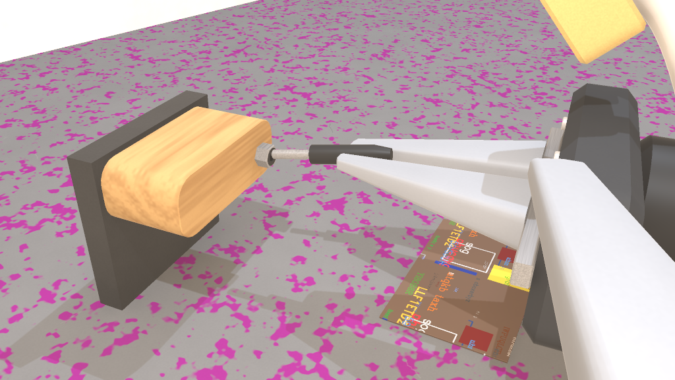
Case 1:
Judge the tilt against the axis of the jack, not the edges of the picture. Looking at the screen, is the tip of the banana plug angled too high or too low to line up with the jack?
Too low

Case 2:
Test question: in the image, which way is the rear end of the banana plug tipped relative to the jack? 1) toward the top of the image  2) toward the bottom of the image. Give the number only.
1

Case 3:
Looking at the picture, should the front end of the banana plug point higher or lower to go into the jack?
higher

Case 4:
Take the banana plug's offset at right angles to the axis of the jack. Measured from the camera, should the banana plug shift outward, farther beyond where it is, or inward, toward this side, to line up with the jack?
Outward

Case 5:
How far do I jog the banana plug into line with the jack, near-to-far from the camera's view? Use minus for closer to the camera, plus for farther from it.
+4.7 mm

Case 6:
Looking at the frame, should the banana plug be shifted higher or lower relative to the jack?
Lower

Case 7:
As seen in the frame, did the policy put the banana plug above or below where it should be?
Above

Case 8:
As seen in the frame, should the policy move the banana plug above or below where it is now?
Below
